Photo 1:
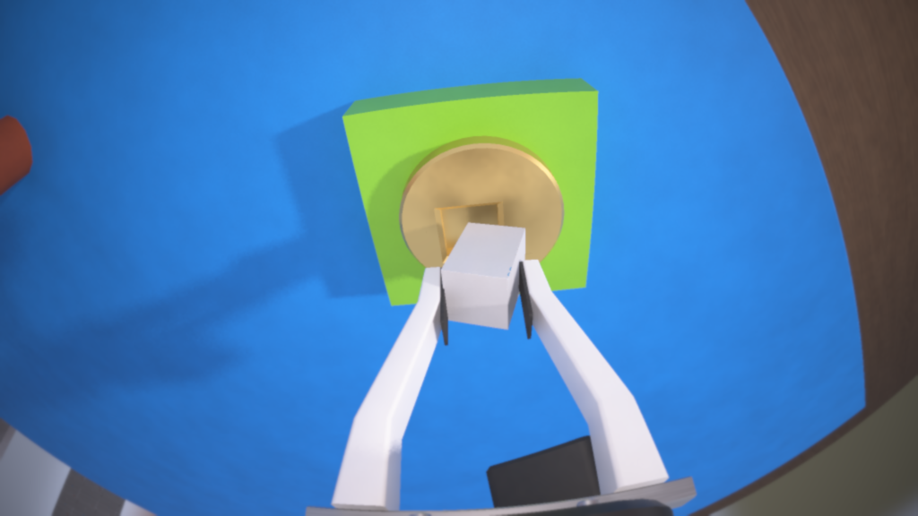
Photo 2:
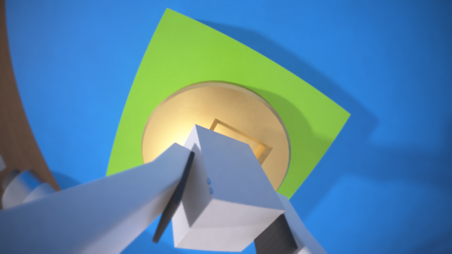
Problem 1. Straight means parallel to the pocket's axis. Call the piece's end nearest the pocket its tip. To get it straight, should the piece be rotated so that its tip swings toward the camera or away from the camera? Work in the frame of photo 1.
Toward the camera

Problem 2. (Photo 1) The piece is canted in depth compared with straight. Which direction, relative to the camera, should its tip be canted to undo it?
Toward the camera

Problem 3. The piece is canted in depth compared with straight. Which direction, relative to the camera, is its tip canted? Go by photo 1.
Away from the camera

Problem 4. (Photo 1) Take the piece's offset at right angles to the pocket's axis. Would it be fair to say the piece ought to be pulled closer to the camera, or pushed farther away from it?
pulled

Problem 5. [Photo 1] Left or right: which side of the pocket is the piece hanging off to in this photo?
right

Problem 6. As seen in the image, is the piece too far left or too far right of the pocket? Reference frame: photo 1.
Too far right

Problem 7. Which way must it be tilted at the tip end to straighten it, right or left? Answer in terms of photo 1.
left

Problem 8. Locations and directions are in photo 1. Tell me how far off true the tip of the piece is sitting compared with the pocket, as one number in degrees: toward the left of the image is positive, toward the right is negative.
-18°
